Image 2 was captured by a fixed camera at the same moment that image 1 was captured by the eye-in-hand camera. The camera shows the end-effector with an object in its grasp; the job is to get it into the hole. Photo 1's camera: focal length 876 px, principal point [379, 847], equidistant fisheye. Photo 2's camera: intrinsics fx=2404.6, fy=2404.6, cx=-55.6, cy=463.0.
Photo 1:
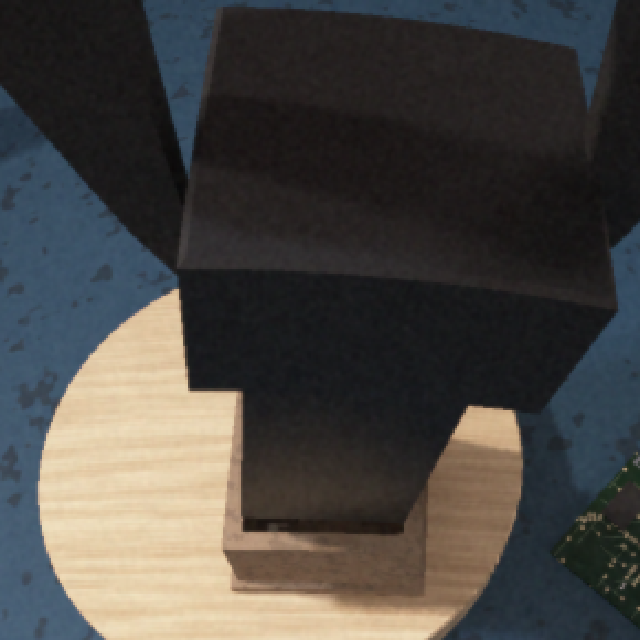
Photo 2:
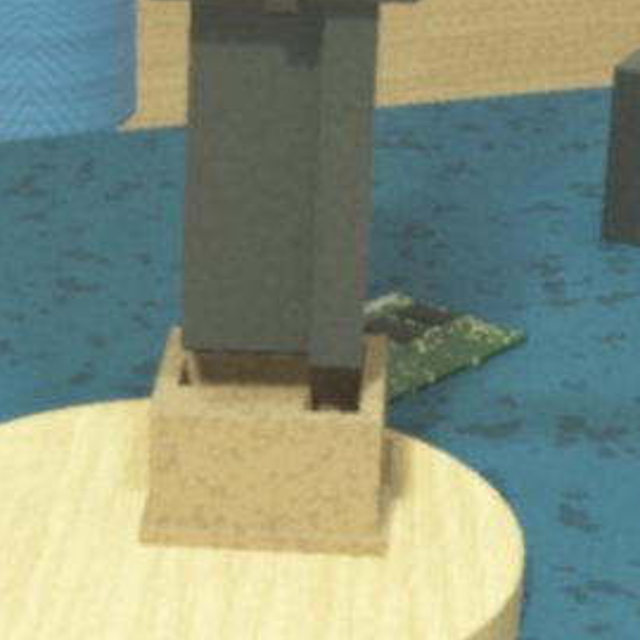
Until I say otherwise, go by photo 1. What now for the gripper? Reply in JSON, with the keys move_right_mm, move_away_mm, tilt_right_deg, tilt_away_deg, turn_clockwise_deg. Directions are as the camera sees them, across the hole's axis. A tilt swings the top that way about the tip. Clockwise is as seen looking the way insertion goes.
{"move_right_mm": 0.2, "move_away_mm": -0.2, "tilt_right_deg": -8, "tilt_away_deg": 2, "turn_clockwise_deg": 2}
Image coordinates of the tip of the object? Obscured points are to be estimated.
[323, 449]
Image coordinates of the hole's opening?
[326, 460]
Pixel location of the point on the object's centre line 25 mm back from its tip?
[335, 399]
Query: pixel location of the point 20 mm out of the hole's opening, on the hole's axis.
[321, 421]
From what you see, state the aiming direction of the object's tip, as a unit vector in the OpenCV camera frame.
[-0.15, -0.02, 0.99]
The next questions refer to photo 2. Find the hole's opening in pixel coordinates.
[271, 373]
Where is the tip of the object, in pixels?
[271, 347]
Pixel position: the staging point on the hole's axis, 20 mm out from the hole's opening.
[273, 282]
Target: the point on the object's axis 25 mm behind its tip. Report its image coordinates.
[275, 226]
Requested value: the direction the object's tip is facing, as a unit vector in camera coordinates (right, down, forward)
[0.00, 0.96, 0.29]
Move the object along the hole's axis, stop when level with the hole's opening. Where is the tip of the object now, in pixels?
[270, 373]
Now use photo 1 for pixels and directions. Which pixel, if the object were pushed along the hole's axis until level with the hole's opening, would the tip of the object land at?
[325, 459]
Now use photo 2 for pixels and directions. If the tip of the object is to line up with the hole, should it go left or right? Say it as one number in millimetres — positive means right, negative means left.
0
